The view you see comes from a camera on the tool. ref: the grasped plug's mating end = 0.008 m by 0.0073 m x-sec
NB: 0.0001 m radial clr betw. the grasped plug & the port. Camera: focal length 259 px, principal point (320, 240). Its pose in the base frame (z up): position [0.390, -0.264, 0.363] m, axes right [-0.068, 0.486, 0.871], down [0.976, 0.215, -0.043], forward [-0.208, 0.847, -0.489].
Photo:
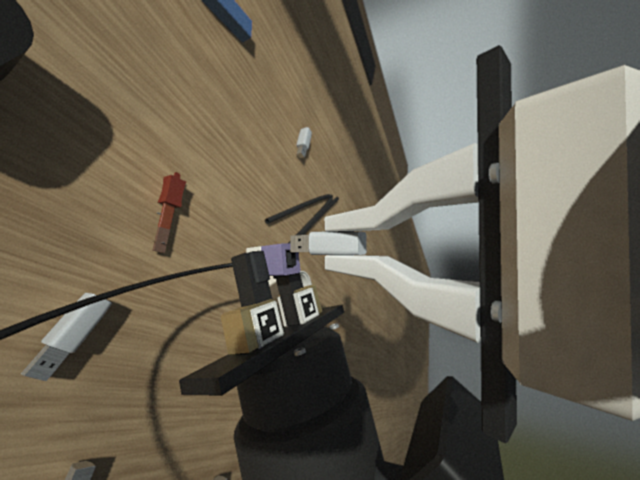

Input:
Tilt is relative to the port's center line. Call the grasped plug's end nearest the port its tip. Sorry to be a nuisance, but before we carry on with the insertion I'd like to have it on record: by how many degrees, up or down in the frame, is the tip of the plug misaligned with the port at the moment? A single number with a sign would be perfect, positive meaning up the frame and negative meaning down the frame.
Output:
+6°
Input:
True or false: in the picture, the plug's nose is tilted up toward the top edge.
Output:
True
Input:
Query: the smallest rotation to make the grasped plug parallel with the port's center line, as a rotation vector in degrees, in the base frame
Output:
[2, -5, 0]
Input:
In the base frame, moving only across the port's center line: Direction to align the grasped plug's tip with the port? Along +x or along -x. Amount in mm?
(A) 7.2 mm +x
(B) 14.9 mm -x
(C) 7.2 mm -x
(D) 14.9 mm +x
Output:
A
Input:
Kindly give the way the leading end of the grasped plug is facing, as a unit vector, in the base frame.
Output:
[-0.03, -0.01, -1.00]
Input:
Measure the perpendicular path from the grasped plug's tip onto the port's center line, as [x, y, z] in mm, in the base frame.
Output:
[7.2, 1.7, 0.5]
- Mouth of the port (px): (291, 258)
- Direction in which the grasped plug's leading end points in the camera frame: [-0.88, 0.01, 0.48]
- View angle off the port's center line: 54°
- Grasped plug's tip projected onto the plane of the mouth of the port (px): (289, 244)
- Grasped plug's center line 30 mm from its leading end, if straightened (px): (348, 236)
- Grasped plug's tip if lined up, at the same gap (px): (295, 258)
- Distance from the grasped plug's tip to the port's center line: 7.4 mm
